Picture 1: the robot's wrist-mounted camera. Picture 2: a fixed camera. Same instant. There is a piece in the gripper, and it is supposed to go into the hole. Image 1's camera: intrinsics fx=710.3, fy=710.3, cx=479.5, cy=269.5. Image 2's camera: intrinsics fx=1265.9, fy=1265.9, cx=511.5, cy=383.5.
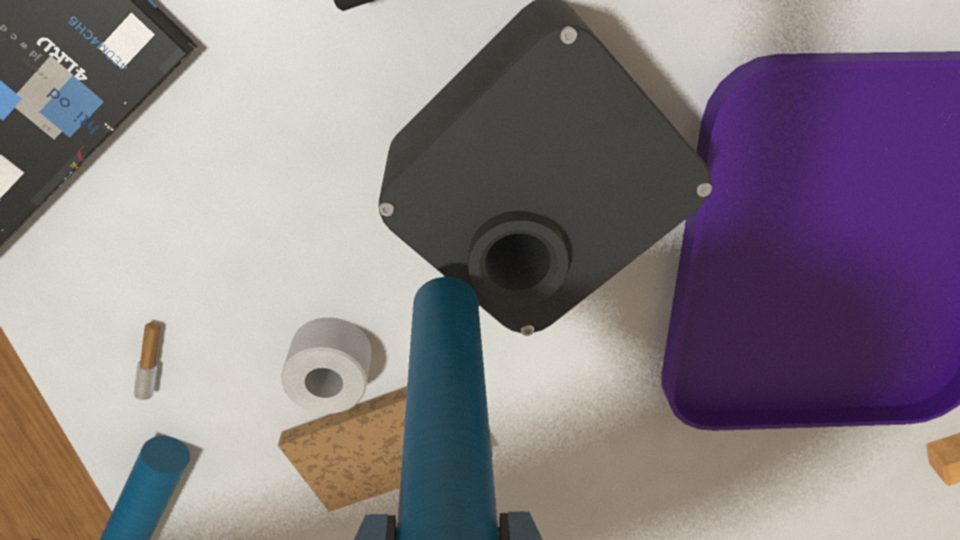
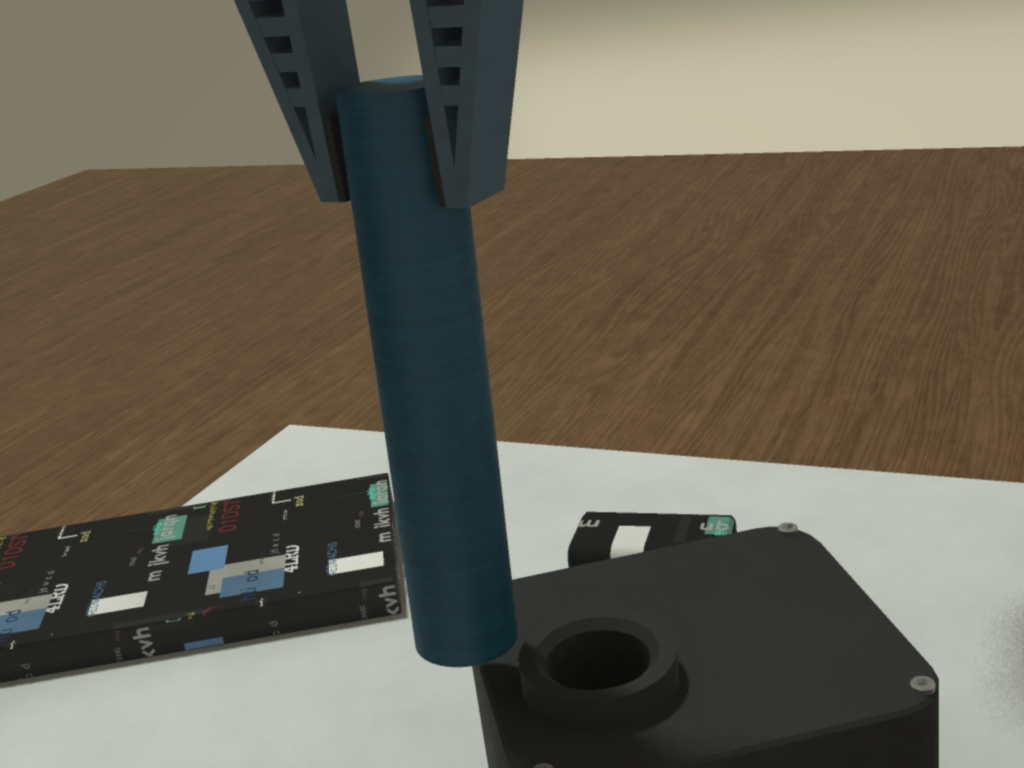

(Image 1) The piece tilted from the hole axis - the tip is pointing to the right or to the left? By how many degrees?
0 degrees
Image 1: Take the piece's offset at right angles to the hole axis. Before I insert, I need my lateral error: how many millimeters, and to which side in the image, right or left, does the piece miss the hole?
24.6 mm, left
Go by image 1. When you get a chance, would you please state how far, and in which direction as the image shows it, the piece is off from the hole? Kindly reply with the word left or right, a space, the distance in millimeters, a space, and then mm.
left 24.6 mm
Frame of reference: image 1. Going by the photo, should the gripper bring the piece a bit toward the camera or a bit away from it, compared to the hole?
A bit toward the camera, 9.9 mm.
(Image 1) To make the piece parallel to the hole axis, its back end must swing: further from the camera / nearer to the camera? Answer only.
Further
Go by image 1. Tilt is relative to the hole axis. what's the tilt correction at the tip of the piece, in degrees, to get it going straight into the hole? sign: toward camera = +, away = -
+2°
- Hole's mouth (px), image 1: [518, 265]
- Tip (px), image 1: [445, 305]
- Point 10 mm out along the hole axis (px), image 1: [521, 281]
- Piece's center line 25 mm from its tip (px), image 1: [446, 348]
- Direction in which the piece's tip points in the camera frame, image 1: [-0.05, -0.47, 0.88]
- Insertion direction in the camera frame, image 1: [-0.04, -0.50, 0.86]
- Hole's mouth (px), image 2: [597, 651]
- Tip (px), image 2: [466, 638]
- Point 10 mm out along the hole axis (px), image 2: [592, 610]
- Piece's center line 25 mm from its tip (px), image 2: [452, 529]
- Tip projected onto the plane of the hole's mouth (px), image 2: [469, 656]
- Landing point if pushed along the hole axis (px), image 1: [445, 297]
